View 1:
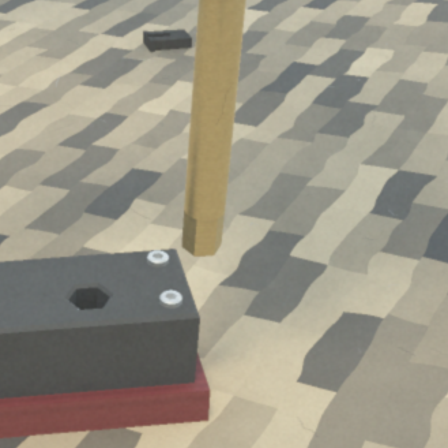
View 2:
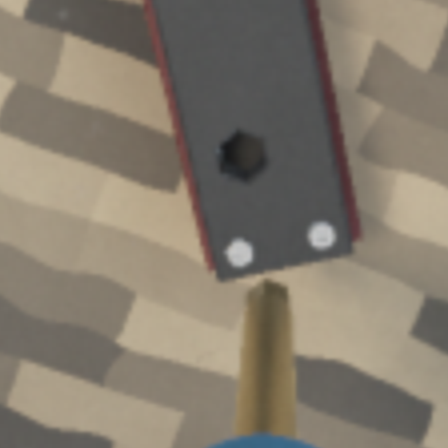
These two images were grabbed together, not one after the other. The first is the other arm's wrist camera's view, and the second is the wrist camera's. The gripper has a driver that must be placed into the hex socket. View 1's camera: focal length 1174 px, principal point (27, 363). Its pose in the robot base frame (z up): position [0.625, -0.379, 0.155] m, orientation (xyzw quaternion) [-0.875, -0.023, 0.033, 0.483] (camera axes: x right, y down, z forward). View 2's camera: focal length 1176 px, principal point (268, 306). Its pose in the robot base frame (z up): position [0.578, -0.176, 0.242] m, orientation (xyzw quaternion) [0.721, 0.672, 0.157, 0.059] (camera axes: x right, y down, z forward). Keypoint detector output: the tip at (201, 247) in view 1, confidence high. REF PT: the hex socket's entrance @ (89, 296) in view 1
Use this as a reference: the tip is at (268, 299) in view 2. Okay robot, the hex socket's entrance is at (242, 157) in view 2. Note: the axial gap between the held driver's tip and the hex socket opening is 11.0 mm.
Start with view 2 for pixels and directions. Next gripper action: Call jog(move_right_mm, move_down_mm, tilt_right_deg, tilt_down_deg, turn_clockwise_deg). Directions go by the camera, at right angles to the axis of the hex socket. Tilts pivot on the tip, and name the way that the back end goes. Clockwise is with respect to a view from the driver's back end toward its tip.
jog(-4.6, -23.8, 2, 0, -3)
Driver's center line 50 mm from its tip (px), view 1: (219, 30)
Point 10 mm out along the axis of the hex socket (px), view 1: (89, 258)
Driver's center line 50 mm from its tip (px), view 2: (265, 413)
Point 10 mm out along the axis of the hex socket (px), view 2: (242, 168)
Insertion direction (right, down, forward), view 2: [-0.02, -0.32, 0.95]
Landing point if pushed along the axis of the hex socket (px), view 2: (267, 281)
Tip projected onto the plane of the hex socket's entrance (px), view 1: (197, 288)

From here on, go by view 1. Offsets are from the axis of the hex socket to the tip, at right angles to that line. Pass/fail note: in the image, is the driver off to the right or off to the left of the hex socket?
Off to the right

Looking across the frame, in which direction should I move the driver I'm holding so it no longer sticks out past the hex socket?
To the left.
